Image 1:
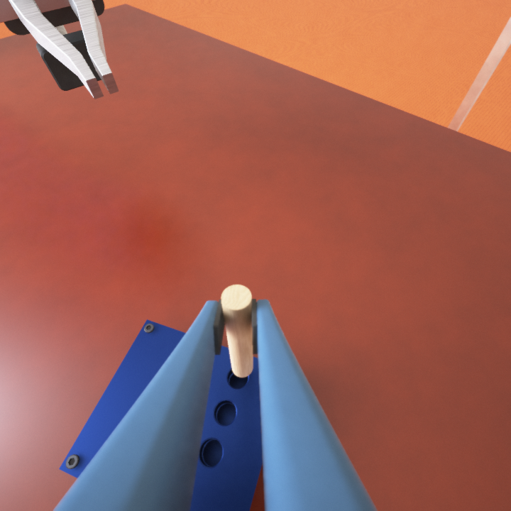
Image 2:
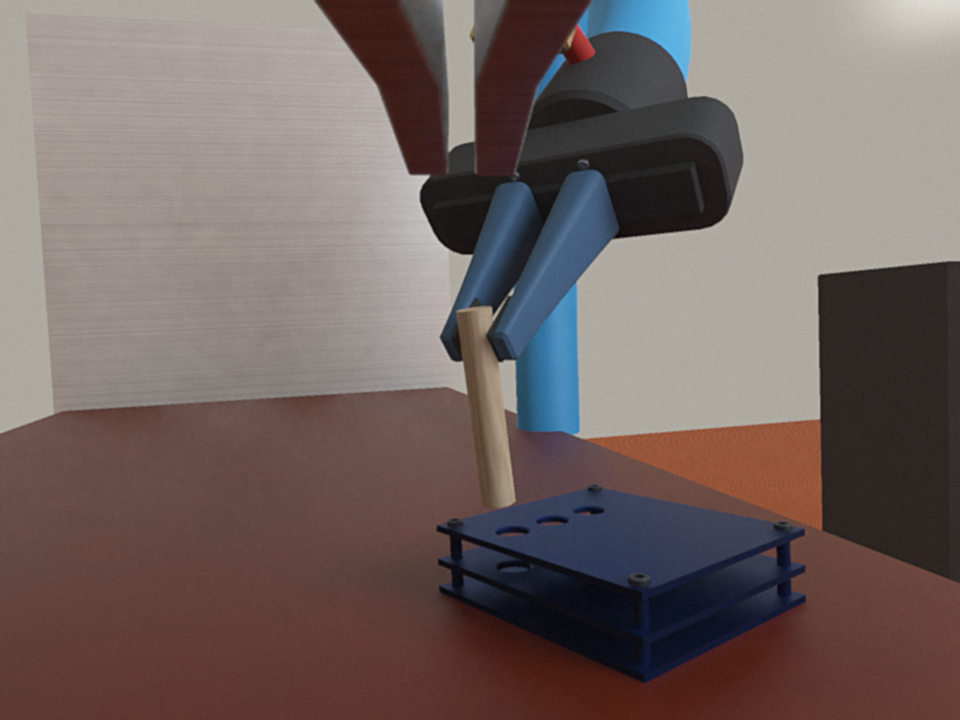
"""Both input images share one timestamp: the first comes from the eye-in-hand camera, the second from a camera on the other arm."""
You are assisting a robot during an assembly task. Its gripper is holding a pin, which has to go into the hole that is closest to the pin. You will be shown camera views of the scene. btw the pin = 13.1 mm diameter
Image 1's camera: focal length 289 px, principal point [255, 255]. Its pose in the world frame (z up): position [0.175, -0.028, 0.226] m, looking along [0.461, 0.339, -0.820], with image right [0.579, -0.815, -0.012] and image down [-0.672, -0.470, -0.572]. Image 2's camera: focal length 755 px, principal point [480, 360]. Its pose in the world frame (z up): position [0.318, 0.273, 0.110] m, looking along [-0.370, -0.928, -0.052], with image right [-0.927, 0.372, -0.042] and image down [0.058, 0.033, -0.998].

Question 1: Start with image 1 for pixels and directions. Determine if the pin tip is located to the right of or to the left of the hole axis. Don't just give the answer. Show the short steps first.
Bottom at [242, 366], hole at [237, 377]
Gap along the axis ≈ 11.9 mm
Pushed straight in, it lands at [243, 371]
Its miss has a component of 5.5 px to the right
Scale that way ≈ 1.54 px/mm
Offset = 5.5 / 1.54 = 3.6 mm
=> Right
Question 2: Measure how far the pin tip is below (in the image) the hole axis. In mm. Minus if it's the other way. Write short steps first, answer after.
Bottom at [242, 366], hole at [237, 377]
Gap along the axis ≈ 11.9 mm
Pushed straight in, it lands at [243, 371]
Its miss has a component of 5.6 px toward the top of the picture
Scale that way ≈ 1.62 px/mm
Offset = 5.6 / 1.62 = 3.5 mm
=> -3.5
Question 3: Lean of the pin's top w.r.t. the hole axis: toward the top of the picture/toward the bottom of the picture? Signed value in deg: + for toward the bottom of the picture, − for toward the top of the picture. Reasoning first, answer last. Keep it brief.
Bottom at [242, 366]
50 mm back along its center line: [238, 326]
If it were straight, that would be at [237, 339]
The difference has a component of 14.0 px toward the top of the picture
At about 2.0 px/mm, that's 14.0 / 2.0 = 7.0 mm
Its top leans asin(7.0 / 50) = 8° that way, so its bottom points toward the bottom of the picture
=> -8
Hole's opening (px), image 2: [512, 530]
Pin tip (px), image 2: [498, 501]
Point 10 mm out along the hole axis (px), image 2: [511, 505]
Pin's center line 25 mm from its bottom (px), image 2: [490, 439]
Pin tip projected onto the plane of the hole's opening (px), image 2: [499, 532]
